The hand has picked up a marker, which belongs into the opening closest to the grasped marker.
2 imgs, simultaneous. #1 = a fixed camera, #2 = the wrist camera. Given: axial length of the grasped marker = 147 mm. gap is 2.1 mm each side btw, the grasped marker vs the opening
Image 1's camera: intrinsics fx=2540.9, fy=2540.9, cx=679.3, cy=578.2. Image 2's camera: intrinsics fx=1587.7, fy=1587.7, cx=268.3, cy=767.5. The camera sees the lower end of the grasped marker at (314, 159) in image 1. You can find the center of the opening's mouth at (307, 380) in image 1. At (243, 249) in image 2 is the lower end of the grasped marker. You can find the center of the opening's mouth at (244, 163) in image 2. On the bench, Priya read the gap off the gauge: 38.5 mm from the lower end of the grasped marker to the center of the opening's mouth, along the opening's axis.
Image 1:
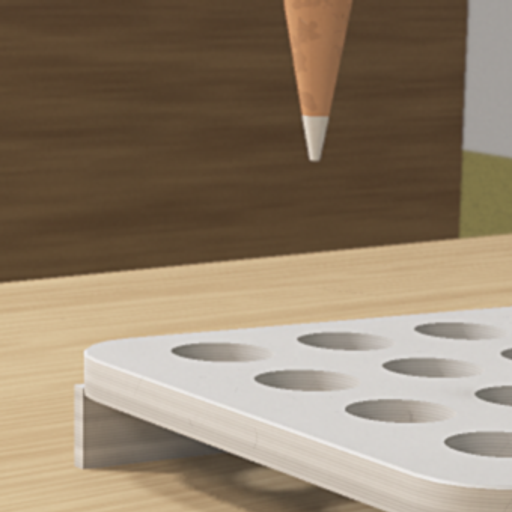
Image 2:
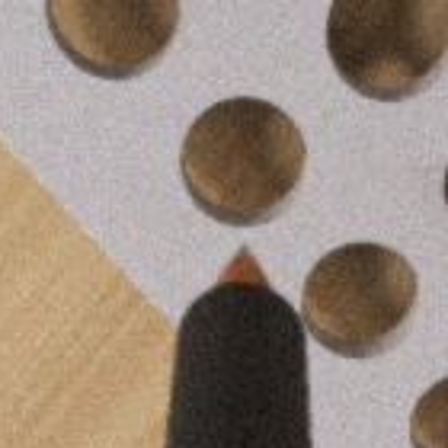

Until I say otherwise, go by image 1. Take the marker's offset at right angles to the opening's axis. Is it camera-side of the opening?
No.
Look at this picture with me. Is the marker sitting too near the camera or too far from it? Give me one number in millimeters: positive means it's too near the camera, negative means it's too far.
-1.2 mm
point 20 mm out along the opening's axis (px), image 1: (310, 267)
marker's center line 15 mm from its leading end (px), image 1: (316, 71)
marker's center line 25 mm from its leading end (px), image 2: (241, 327)
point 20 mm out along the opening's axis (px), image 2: (243, 209)
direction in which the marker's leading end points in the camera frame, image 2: [0.00, -0.61, 0.79]
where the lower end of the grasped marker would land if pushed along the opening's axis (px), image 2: (244, 155)
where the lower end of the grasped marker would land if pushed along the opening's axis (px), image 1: (309, 379)
